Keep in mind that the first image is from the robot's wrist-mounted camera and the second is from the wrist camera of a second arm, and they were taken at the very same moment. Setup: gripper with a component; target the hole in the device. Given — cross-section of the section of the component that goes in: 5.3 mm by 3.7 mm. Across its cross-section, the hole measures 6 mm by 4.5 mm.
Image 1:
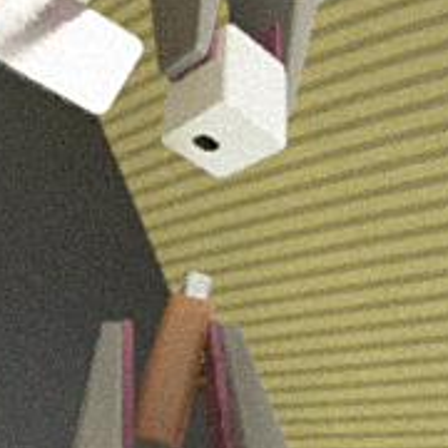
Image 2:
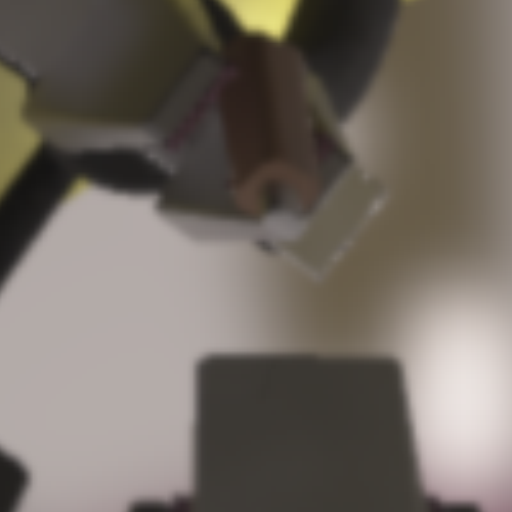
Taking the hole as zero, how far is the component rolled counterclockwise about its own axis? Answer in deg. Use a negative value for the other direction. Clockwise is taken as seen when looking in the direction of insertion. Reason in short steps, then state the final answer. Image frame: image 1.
Across its leading end, its midline runs from (185, 273) to (211, 280)
Matched to the hole, that would run from (188, 270) to (208, 282)
So it's rolled about 37° counterclockwise
Answer: +37
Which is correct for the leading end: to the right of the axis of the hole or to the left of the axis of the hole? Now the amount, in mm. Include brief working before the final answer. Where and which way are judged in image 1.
Leading end at (198, 276), hole at (206, 143)
Gap along the axis ≈ 30.2 mm
Pushed straight in, it lands at (210, 149)
Its miss has a component of 4.2 px right
Scale that way ≈ 4.76 px/mm
Offset = 4.2 / 4.76 = 0.9 mm
Answer: right, 0.9 mm
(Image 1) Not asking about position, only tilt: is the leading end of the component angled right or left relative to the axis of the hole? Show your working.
Leading end at (198, 276)
30 mm back along its center line: (155, 430)
If it were straight, that would be at (181, 434)
The difference has a component of 26.8 px left
At about 5.69 px/mm, that's 26.8 / 5.69 = 4.7 mm
Its tail end leans asin(4.7 / 30) = 9° that way, so its leading end points right
Answer: right
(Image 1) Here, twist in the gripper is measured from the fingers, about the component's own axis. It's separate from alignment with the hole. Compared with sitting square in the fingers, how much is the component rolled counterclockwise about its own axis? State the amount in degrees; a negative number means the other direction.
+1
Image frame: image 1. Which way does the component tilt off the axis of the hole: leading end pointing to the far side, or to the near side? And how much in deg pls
near side, 4°
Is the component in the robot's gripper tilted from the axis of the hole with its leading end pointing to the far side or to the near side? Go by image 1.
near side
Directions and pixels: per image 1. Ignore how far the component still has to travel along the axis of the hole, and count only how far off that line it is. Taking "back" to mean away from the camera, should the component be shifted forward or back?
forward
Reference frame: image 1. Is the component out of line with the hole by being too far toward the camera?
No
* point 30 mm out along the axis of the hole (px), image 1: (194, 271)
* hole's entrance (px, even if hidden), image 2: (275, 411)
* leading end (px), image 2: (283, 226)
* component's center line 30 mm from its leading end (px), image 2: (258, 71)
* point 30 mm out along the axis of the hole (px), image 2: (266, 233)
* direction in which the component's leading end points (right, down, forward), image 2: [0.06, 0.85, -0.53]
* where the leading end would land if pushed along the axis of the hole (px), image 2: (296, 405)
